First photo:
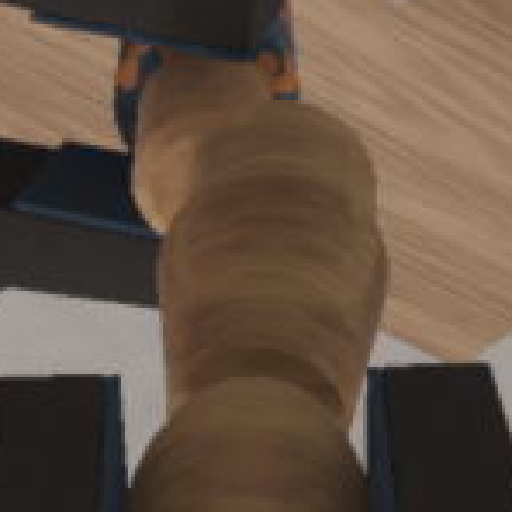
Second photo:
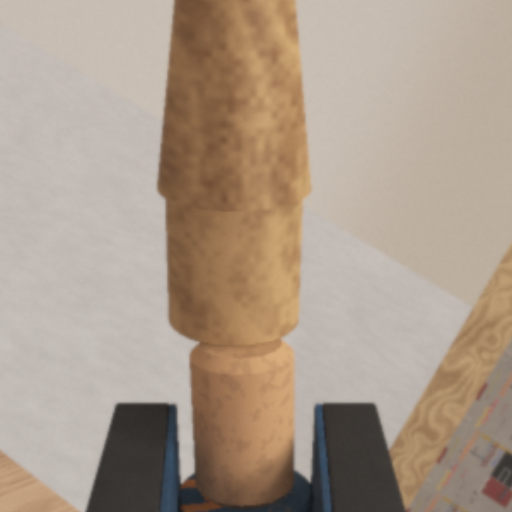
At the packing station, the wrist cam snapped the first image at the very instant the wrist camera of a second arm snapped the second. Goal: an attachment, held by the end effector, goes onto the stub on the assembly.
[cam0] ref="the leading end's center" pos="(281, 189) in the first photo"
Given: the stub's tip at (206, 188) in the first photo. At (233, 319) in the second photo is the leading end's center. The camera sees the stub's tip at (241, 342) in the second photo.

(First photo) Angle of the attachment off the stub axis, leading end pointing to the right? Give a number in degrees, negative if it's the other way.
4

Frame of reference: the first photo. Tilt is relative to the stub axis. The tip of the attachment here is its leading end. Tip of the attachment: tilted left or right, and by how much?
Right by 4°

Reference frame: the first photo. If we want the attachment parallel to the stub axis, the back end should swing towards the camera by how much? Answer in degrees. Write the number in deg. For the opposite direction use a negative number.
1
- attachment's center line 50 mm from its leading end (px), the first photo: (260, 404)
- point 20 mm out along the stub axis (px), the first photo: (205, 259)
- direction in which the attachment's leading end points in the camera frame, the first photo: [0.06, -0.49, 0.87]
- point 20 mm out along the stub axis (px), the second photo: (238, 220)
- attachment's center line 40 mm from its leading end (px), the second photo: (234, 73)
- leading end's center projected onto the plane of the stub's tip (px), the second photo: (233, 324)
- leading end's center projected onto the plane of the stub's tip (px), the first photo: (281, 186)
